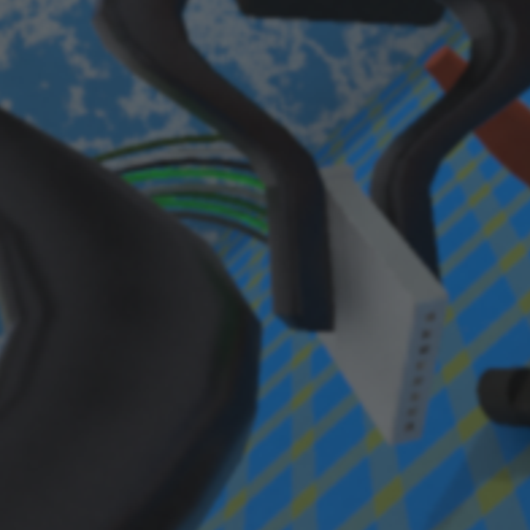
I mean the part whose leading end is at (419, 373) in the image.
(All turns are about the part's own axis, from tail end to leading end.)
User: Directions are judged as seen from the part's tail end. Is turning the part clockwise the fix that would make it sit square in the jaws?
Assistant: no
